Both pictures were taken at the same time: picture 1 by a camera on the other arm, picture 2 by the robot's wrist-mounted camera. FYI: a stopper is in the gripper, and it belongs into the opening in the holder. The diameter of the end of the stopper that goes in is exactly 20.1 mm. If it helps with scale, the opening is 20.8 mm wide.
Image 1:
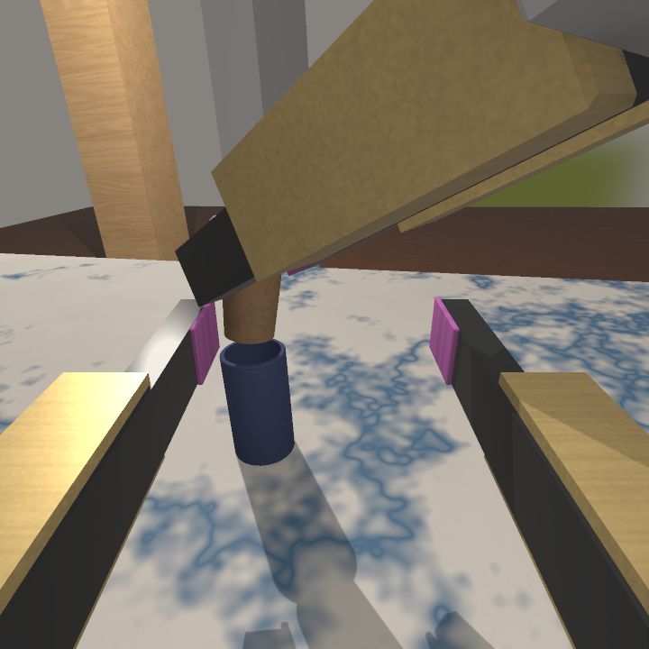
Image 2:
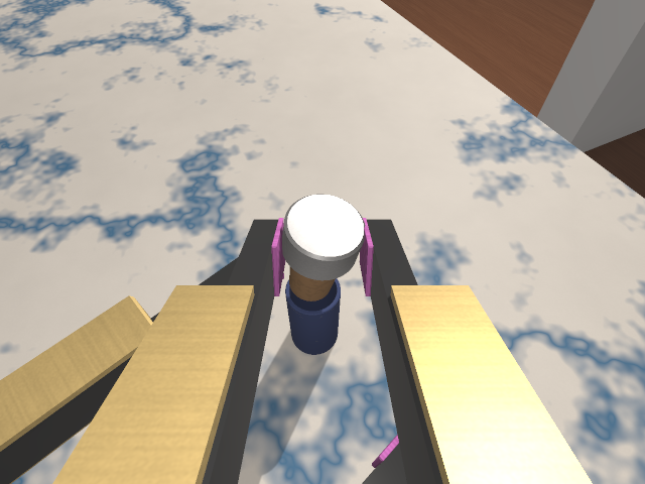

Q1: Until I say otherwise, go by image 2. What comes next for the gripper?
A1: Swing the stopper's top 9° left and 3° away from the camera, pivoting on its tip. Shift the stopper 1.0 mm right and 0.7 mm away from the camera. Then guide it straight in.
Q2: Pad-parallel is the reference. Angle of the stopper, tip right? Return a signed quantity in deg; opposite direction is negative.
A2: -9
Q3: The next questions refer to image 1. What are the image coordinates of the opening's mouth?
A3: [252, 351]
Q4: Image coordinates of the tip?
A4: [249, 334]
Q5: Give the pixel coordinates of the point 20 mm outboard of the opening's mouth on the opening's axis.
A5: [246, 300]
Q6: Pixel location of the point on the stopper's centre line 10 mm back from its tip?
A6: [250, 307]
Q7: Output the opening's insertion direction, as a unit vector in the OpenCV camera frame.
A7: [0.05, 0.91, 0.41]
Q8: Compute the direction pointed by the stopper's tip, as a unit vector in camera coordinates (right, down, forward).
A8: [-0.09, 0.94, 0.33]
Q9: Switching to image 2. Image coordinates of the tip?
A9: [310, 282]
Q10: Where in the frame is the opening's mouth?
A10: [313, 289]
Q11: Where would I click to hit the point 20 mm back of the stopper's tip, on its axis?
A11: [317, 256]
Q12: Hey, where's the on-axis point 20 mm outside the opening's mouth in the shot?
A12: [312, 263]
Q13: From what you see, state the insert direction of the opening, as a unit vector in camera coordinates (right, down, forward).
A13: [0.00, 0.61, 0.79]
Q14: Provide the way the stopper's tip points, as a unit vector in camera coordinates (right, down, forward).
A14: [-0.16, 0.56, 0.81]
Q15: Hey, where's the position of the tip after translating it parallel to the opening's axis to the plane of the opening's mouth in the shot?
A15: [310, 291]
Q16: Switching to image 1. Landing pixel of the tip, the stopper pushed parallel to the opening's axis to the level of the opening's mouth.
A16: [251, 352]
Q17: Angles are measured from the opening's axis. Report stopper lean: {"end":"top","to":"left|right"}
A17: {"end":"top","to":"right"}
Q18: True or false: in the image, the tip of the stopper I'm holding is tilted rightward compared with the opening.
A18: False
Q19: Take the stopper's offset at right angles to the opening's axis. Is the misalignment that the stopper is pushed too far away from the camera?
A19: No
